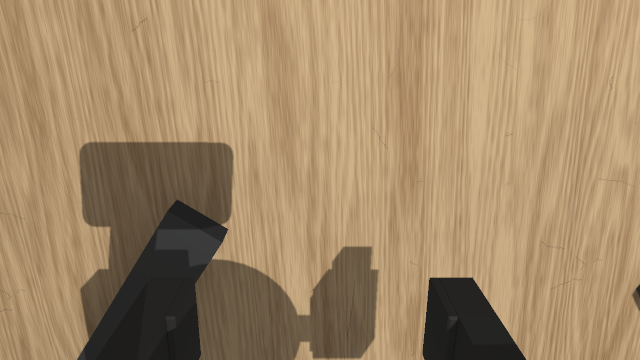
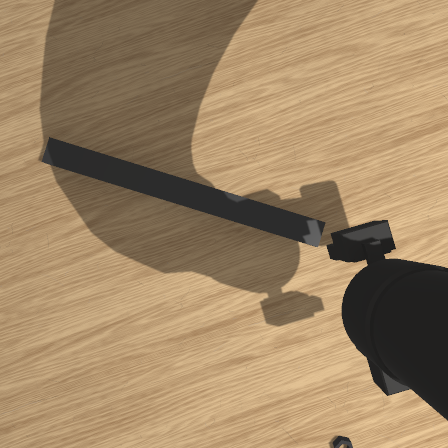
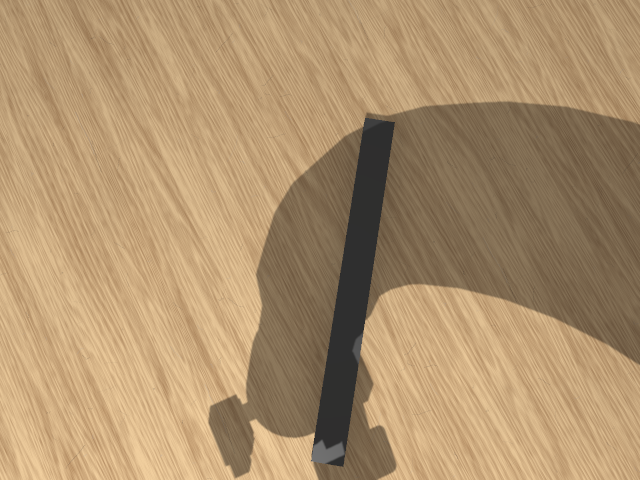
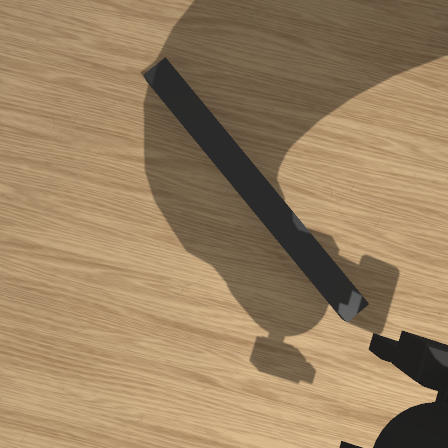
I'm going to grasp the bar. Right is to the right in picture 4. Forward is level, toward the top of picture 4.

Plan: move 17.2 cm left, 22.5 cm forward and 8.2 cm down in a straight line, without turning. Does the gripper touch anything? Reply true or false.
true
